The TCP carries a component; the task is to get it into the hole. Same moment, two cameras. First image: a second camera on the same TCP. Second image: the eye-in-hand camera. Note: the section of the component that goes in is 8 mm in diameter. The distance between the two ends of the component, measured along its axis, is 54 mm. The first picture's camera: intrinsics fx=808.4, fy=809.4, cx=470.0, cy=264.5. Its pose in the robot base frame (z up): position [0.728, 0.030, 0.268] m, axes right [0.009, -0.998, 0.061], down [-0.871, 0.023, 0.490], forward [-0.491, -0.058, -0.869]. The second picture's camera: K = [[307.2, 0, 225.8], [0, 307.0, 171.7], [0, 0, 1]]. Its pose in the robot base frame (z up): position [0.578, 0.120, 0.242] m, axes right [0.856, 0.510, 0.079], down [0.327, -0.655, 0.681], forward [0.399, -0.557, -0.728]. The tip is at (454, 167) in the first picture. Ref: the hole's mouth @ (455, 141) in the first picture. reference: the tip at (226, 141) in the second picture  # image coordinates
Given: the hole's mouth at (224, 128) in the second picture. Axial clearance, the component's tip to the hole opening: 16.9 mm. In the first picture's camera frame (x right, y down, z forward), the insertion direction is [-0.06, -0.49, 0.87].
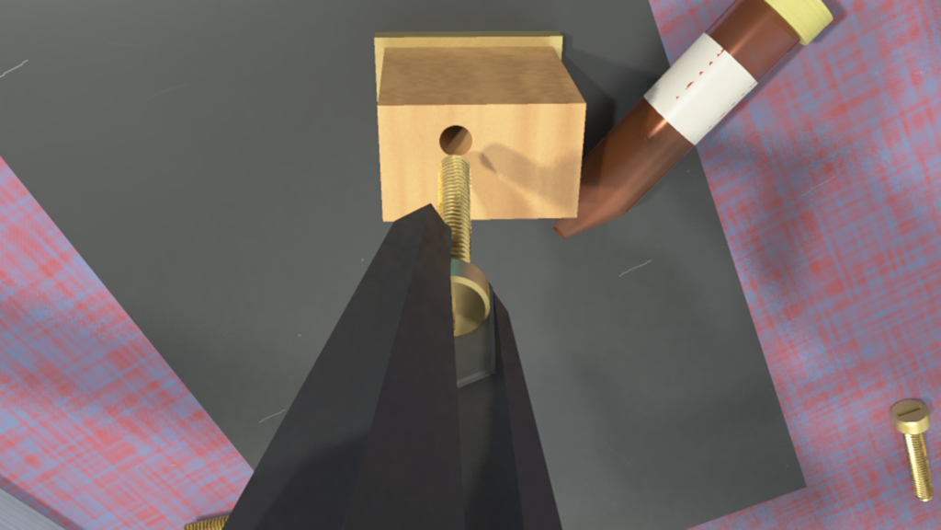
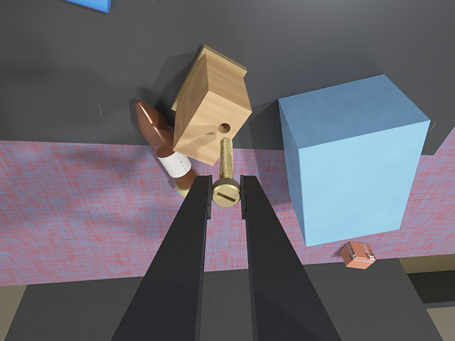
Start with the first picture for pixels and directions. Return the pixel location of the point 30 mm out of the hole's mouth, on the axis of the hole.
(461, 187)

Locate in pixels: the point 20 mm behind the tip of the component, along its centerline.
(453, 212)

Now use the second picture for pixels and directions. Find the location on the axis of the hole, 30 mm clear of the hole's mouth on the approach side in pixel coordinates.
(227, 156)

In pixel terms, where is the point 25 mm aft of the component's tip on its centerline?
(226, 163)

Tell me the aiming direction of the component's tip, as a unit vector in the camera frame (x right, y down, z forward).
[0.00, -0.59, 0.80]

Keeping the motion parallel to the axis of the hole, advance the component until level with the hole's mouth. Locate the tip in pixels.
(224, 127)

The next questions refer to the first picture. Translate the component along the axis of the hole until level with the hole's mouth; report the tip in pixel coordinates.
(451, 143)

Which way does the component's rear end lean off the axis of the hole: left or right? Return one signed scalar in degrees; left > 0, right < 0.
4

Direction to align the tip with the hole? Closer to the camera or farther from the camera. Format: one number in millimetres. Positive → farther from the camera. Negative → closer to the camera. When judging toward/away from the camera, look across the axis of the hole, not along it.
-0.4

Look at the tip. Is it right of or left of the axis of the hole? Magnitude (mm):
1.1 mm left

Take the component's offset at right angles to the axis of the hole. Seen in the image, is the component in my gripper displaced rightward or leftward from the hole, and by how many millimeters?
Leftward, 1.1 mm

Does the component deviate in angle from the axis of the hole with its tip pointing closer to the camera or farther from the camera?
closer

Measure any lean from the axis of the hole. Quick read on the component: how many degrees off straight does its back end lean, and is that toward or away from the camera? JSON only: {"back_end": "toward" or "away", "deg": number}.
{"back_end": "away", "deg": 7}

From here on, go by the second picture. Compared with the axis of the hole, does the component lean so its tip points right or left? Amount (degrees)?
4 degrees right

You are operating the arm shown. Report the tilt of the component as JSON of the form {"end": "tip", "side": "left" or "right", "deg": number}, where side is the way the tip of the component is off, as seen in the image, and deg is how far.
{"end": "tip", "side": "right", "deg": 4}

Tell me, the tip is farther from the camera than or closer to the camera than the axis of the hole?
closer
